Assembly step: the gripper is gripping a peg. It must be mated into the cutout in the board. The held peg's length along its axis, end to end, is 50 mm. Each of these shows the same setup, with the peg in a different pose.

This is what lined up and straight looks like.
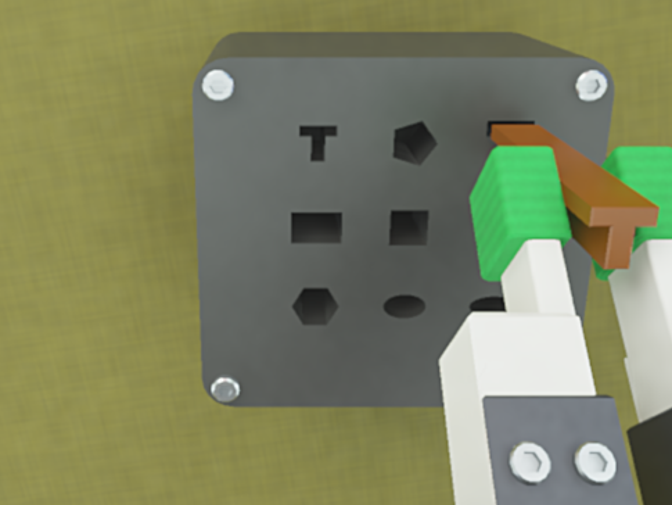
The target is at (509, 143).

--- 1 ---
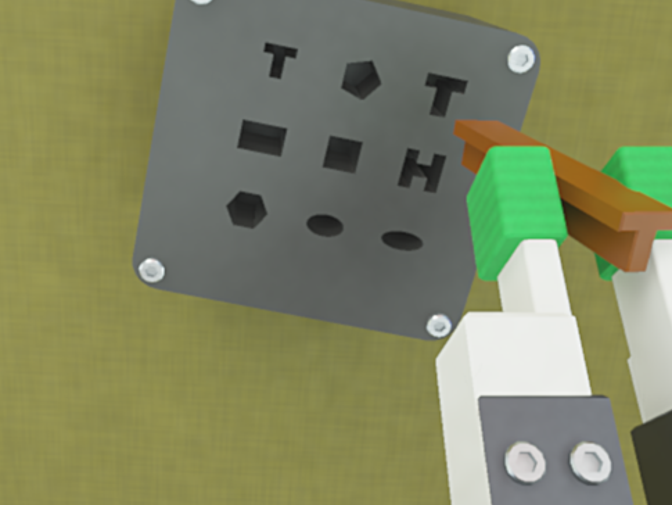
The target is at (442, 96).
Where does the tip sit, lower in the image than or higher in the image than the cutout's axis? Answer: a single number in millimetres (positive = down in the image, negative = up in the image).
4.1
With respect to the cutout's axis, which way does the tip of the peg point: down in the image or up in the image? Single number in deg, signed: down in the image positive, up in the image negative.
-2
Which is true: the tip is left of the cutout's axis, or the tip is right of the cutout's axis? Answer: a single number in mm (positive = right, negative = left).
0.5
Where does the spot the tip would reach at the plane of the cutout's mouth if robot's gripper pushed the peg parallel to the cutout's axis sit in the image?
(443, 113)
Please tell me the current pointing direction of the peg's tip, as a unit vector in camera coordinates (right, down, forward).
[-0.25, -0.32, 0.91]
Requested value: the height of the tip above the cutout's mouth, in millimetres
27.1

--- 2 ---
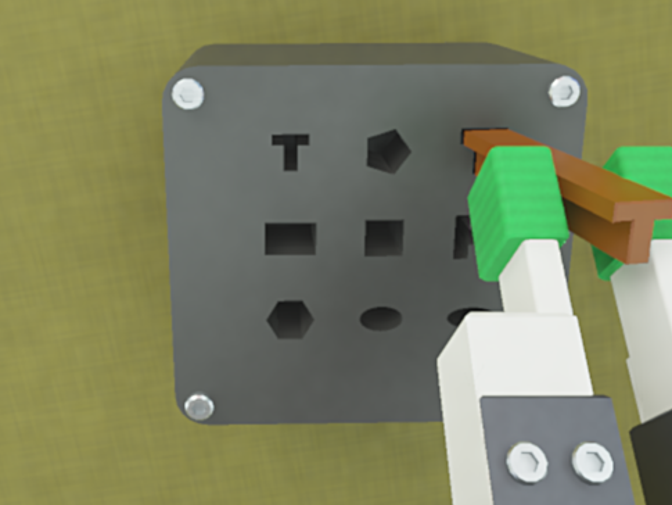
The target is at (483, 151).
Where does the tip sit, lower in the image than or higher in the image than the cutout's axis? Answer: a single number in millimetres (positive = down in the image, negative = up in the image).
0.0
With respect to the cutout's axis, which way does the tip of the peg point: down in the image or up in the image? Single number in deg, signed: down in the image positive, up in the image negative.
0
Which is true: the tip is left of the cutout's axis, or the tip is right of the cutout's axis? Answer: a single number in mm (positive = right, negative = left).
-0.1
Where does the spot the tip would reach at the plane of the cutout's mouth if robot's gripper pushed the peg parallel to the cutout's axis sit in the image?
(482, 151)
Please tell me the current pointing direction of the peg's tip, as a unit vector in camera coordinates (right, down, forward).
[-0.18, -0.25, 0.95]
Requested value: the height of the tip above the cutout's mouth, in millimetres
1.1

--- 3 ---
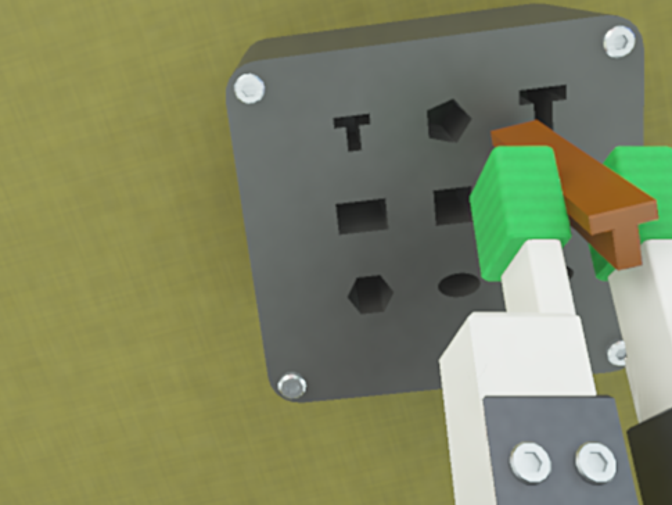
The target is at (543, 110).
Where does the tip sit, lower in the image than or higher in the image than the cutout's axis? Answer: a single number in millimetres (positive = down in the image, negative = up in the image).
6.7
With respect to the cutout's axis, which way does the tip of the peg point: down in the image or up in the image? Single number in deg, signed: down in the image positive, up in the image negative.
-1
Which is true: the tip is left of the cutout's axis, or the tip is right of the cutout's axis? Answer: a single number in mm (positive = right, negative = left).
-6.4
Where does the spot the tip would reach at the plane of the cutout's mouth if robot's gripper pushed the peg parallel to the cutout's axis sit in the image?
(509, 141)
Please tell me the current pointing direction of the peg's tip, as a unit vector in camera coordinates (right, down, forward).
[0.00, -0.29, 0.96]
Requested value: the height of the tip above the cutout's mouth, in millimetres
5.0

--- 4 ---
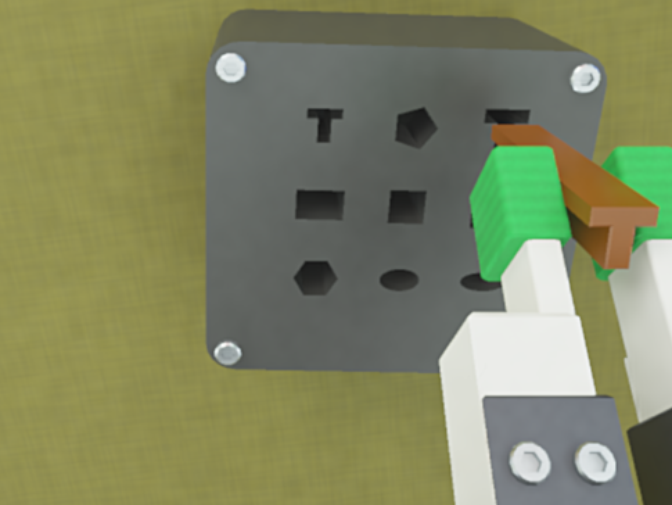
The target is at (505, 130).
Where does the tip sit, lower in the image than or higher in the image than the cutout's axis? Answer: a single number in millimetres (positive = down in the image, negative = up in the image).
-0.1
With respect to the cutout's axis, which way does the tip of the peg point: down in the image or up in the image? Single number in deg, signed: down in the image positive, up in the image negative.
4
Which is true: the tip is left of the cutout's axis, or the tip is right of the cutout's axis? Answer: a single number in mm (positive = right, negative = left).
-2.0
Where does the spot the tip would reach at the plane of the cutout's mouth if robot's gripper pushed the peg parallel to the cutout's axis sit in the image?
(496, 130)
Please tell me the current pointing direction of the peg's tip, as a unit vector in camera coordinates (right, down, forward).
[0.00, -0.29, 0.96]
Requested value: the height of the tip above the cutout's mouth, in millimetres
11.5

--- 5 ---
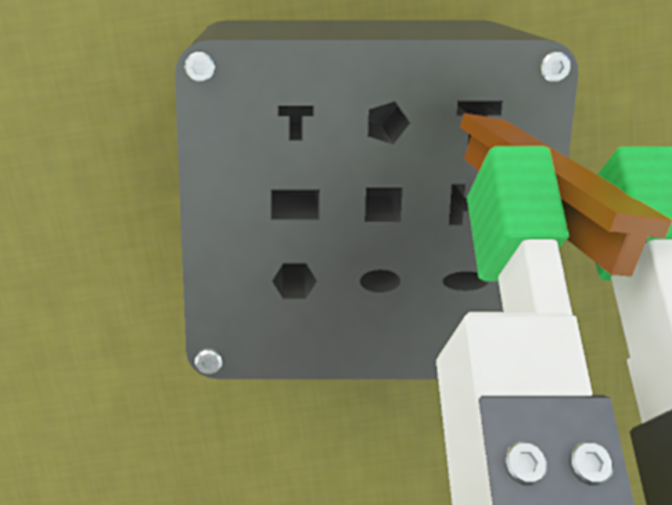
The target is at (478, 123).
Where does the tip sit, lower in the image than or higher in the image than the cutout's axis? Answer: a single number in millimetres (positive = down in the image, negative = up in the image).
0.7
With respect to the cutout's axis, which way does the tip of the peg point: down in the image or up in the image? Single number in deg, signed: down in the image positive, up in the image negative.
-4
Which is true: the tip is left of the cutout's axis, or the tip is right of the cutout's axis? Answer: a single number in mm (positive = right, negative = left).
-3.0
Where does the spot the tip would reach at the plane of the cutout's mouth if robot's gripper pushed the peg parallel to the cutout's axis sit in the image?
(464, 126)
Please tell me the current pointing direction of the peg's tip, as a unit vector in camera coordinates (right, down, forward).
[-0.20, -0.35, 0.92]
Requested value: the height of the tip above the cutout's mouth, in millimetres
11.1

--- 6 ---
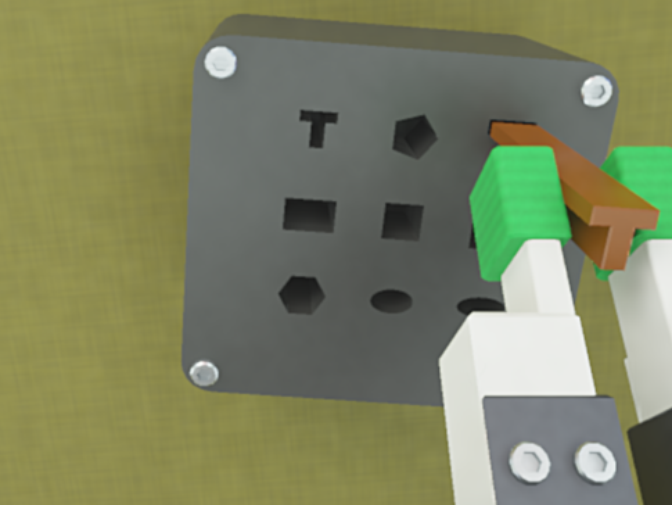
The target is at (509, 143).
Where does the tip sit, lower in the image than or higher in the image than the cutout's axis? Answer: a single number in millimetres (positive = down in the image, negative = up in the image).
0.1
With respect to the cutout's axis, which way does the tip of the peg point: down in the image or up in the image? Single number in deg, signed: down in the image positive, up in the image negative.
0
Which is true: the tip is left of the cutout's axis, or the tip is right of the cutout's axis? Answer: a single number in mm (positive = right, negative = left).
0.0
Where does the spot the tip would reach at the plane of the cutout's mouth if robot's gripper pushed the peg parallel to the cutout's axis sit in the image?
(509, 144)
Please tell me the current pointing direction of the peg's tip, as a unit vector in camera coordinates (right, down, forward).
[0.00, -0.30, 0.95]
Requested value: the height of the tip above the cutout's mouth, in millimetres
1.2
